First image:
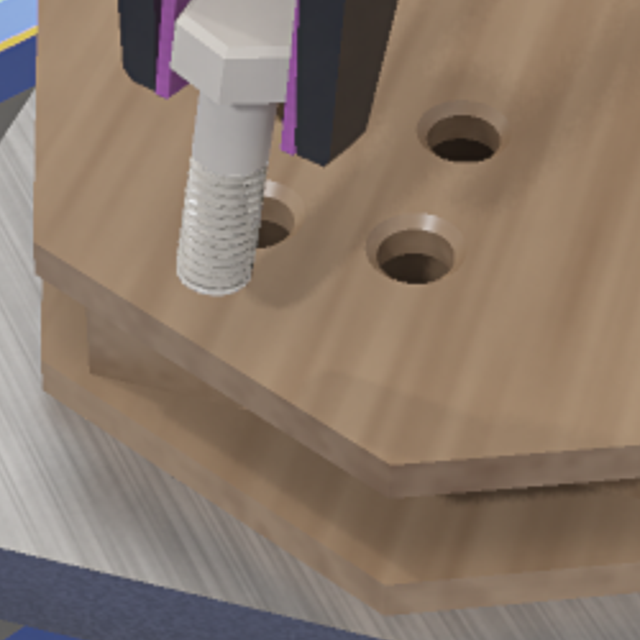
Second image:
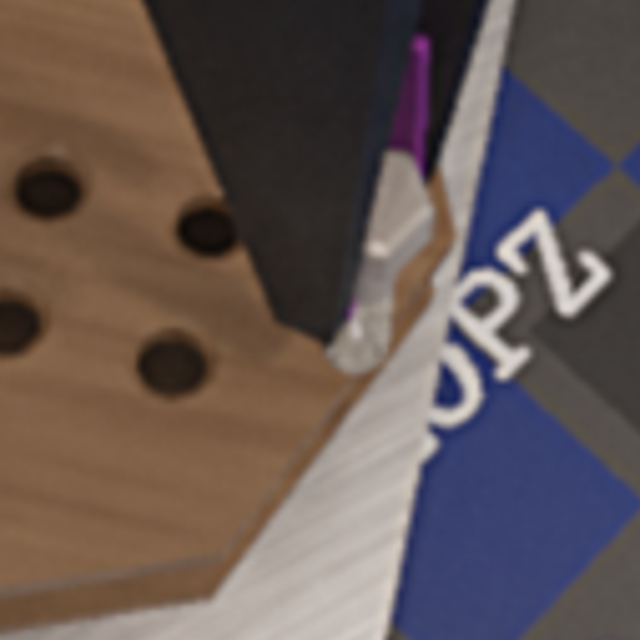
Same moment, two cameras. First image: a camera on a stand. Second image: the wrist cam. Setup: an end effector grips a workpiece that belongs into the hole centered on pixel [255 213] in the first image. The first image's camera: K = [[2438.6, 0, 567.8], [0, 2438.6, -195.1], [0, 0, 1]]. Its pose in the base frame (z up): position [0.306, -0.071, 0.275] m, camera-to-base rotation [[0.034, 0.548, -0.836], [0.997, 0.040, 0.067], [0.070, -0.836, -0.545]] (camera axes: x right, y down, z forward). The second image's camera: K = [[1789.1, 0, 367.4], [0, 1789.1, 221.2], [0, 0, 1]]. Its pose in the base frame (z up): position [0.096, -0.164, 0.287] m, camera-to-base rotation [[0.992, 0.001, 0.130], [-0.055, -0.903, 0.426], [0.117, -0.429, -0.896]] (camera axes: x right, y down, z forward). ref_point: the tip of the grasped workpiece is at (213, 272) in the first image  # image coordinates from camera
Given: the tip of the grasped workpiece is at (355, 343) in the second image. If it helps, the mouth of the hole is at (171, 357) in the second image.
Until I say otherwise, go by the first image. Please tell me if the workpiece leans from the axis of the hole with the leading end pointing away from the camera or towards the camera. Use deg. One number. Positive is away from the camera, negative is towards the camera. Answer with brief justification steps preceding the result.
If it were straight, the workpiece would be seen about 46° from end-on
It's seen about 50° from end-on
Its top leans 50 - 46 = 4° away from the camera, so its leading end points towards the camera
Answer: -4

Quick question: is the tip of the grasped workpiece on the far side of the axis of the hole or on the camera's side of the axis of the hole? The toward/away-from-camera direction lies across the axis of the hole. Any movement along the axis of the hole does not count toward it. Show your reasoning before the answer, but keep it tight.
The first image: leading end at (213, 272), hole at (255, 213)
The second image: leading end at (355, 343), hole at (171, 357)
Let g be the gap along the axis, d the offset away from the first image's camera, and s the offset to the right in the first image
s ≈ -4.5 mm
In the first image it looks -5.9 mm out along the axis: 0.73 g + 0.68 d + 0.01 s = -5.9
In the second image it looks 21.0 mm across the axis (right is positive): -0.99 d - 0.14 s = 21.0
Solving: g = 11.1 mm, d = -20.6 mm
Answer: Camera's side

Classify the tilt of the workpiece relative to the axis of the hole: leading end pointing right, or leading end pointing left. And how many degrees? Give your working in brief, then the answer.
Leading end at (213, 272)
30 mm back along its center line: (247, 32)
If it were straight, that would be at (210, 44)
The difference has a component of 37.2 px right
At about 10.44 px/mm, that's 37.2 / 10.44 = 3.6 mm
Its top leans asin(3.6 / 30) = 7° that way, so its leading end points left
Answer: Left, 7°
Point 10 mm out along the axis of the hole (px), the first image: (255, 146)
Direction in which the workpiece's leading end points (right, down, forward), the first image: [-0.18, 0.87, 0.47]
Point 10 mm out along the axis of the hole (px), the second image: (173, 326)
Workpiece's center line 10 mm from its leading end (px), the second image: (357, 301)
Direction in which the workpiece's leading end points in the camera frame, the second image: [-0.03, 0.53, 0.85]
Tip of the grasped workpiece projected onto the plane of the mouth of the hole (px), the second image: (344, 377)
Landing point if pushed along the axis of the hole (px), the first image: (214, 348)

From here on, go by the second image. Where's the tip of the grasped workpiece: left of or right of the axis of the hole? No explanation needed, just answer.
Right

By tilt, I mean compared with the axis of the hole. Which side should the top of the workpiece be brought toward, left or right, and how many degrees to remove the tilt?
Right, 6°

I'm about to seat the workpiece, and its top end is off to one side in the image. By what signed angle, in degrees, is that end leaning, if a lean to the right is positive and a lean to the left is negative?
-6°
